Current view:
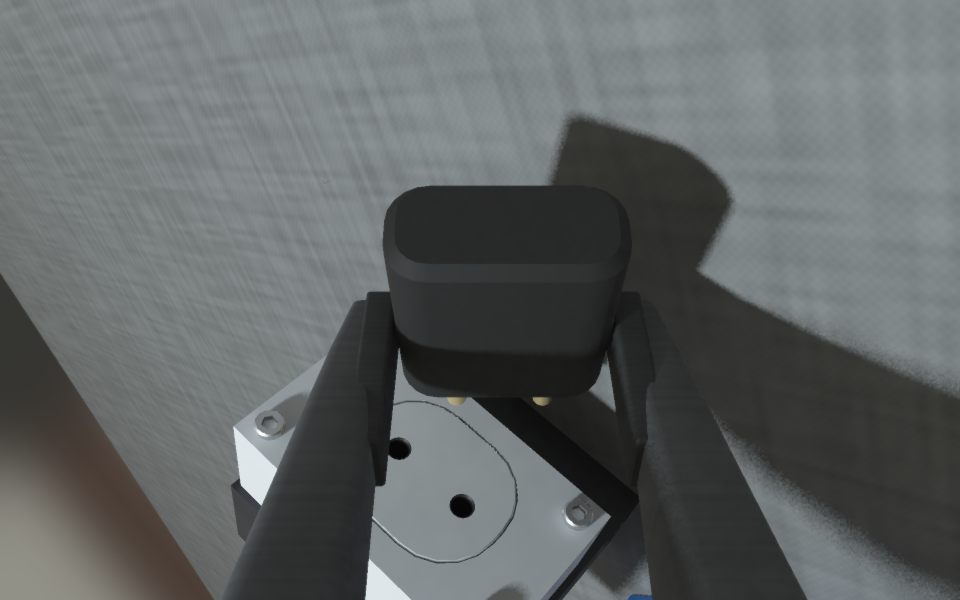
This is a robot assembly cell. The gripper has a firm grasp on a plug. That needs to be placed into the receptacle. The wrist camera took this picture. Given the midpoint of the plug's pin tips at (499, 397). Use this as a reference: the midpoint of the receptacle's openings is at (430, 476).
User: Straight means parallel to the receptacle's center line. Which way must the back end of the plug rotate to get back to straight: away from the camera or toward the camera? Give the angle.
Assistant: Away from the camera, 8°

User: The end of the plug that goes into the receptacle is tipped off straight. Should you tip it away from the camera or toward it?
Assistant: toward

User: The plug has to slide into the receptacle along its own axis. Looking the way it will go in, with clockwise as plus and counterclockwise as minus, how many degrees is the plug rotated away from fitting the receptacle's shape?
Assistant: -42°

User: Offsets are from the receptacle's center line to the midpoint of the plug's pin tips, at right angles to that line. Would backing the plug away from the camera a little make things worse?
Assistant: Yes

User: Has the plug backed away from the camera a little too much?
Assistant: Yes

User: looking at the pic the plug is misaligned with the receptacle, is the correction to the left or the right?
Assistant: to the left

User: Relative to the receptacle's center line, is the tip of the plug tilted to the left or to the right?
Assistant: Right

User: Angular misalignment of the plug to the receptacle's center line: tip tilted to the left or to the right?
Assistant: Right
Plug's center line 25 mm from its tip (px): (501, 343)
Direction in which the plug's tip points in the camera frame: [0.00, 0.53, 0.85]
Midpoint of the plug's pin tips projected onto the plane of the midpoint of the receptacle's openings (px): (492, 417)
